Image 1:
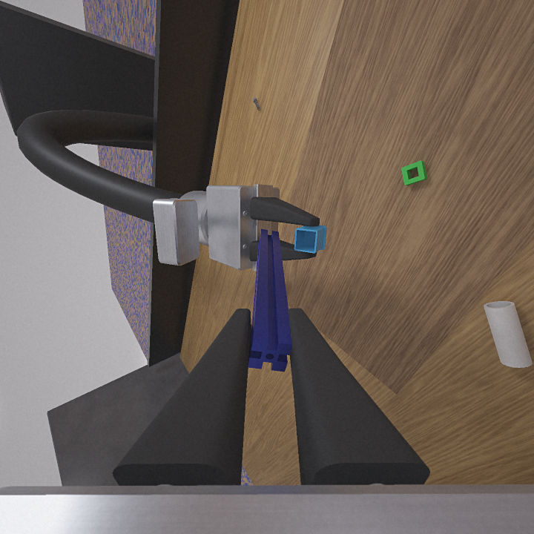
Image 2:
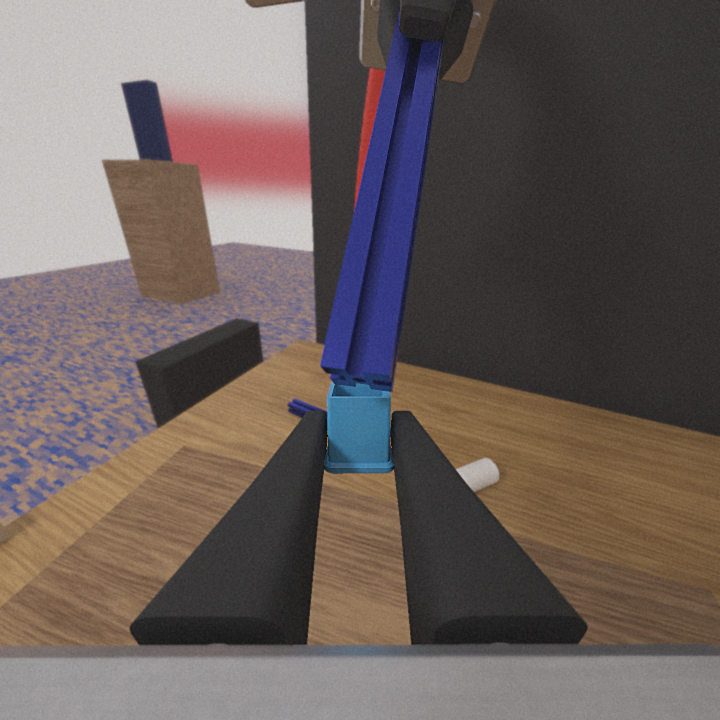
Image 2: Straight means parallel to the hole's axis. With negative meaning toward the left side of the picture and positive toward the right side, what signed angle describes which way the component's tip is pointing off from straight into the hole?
-10.0°
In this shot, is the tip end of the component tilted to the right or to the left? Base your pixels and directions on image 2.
It's tilted to the left.
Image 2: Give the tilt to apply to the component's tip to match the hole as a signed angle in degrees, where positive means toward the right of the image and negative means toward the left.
+10.0°
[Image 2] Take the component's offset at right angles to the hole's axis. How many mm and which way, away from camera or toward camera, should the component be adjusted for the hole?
29.8 mm away from the camera.
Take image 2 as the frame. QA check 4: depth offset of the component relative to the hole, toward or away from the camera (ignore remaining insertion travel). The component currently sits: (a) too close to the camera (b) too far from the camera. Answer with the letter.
a
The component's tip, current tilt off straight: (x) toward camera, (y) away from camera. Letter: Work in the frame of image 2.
x
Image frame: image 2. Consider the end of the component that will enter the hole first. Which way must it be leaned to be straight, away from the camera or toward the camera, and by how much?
Away from the camera, 28.8°
